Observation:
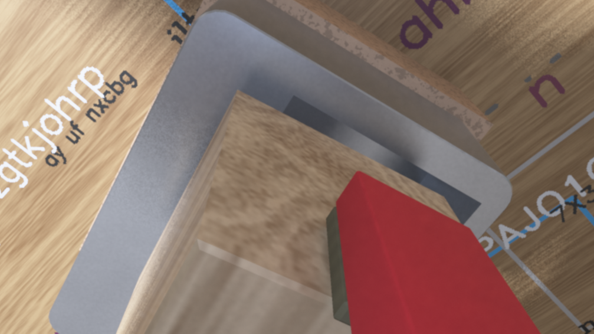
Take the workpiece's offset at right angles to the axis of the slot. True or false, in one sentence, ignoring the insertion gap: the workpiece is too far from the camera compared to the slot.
False, it is not too far from the camera.
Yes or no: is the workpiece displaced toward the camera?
Yes
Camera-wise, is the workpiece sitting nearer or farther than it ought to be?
nearer
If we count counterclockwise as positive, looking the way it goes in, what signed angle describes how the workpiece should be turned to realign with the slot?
-2°
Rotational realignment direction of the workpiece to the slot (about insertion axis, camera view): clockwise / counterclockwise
clockwise
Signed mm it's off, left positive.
9.3 mm
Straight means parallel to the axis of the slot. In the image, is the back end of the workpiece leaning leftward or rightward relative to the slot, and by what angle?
Rightward, 3°
